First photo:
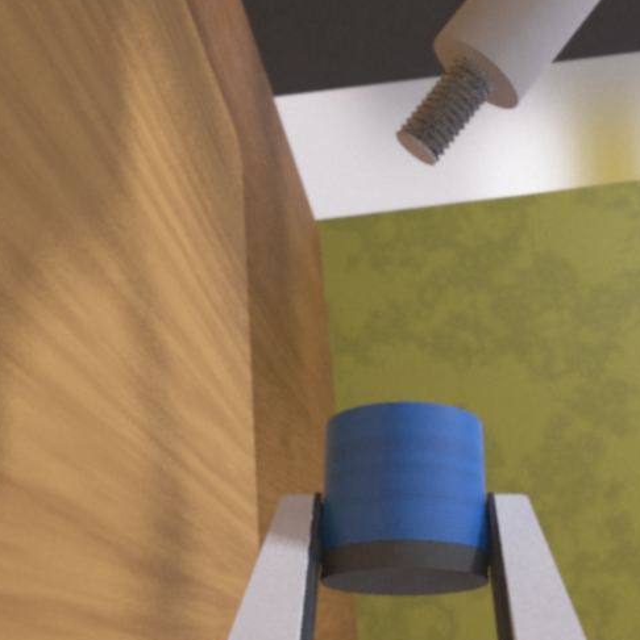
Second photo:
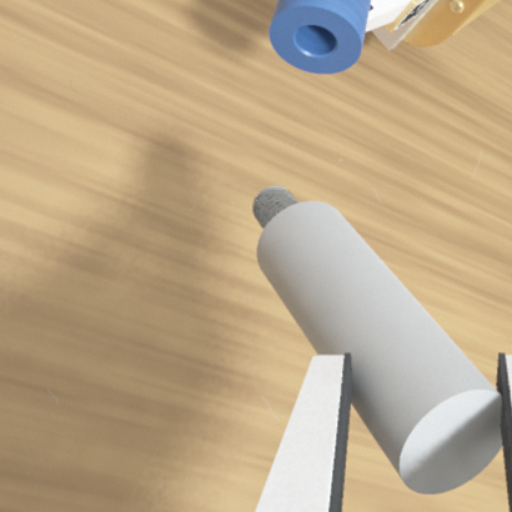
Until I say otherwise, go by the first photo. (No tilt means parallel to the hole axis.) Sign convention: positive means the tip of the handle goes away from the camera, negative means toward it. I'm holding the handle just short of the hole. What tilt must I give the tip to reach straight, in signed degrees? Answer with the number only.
-18
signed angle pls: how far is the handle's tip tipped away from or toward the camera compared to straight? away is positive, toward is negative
+18°
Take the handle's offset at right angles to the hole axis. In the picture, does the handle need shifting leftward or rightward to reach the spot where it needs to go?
It needs shifting leftward.
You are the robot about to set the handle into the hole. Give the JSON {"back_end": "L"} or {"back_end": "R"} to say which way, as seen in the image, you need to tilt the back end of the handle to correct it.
{"back_end": "L"}
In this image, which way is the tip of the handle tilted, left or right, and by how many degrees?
Left, 38 degrees
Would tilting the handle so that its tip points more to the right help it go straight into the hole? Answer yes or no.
yes
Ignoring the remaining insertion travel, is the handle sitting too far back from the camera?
Yes.
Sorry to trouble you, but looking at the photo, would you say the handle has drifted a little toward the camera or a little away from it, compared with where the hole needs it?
away
